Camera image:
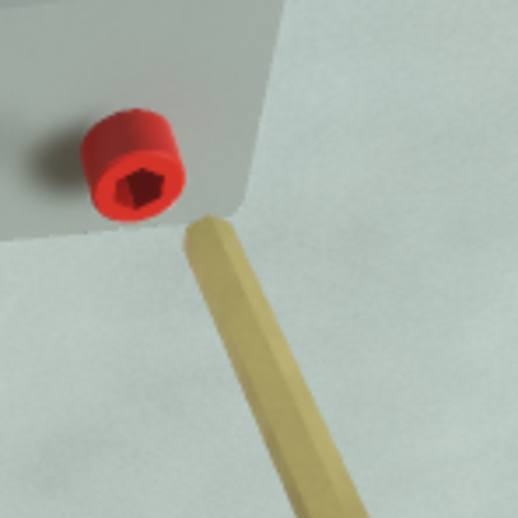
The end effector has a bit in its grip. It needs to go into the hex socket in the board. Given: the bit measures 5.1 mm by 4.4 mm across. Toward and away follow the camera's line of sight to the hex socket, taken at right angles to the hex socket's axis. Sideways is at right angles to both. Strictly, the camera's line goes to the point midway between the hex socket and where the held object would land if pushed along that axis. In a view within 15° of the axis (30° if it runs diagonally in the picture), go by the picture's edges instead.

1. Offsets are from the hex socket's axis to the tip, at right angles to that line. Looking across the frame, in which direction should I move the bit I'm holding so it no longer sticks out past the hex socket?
To the left.
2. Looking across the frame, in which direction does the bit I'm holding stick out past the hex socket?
To the right.
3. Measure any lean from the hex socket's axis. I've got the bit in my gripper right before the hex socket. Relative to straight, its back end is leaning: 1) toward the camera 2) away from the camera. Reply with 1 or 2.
1
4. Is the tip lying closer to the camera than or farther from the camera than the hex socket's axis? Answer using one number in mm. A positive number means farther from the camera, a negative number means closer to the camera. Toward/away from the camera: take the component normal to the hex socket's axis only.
-5.1
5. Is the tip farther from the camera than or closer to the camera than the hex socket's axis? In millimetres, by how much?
closer, 5.1 mm
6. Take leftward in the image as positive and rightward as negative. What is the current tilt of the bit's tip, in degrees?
3°
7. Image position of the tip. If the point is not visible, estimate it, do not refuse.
(206, 234)
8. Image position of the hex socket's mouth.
(138, 189)
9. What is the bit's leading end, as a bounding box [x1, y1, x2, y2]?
[182, 213, 229, 255]
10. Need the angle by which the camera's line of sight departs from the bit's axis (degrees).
36 deg
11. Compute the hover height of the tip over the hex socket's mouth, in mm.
14.6 mm
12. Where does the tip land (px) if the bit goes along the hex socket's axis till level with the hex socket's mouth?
(175, 138)
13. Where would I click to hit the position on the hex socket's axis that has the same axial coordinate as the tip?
(166, 284)
